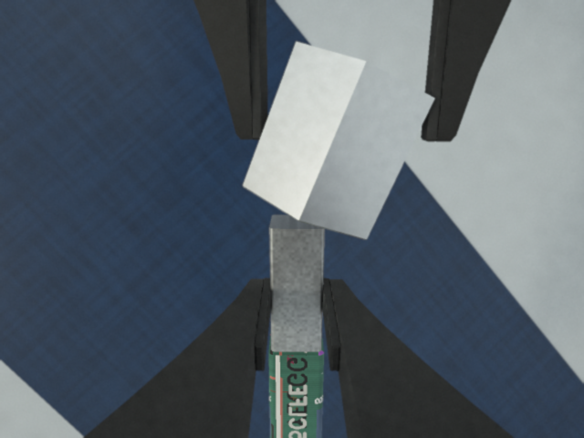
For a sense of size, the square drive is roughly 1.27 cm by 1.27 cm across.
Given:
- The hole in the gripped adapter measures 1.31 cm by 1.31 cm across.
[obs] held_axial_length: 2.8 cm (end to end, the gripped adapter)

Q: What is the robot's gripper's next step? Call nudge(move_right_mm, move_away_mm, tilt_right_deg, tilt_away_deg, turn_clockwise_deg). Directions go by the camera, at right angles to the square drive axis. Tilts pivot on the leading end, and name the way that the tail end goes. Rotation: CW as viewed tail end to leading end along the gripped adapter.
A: nudge(-2.5, 9.7, -22, 0, -9)
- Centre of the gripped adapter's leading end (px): (307, 206)
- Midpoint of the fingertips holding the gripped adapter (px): (341, 139)
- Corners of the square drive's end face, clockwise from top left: (272, 214), (321, 215), (325, 228), (269, 228)
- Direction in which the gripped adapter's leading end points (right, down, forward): [-0.37, 0.89, 0.26]
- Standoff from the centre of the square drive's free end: 0.59 cm
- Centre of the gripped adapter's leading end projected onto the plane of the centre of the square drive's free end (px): (307, 233)
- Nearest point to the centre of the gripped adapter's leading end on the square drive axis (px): (296, 197)
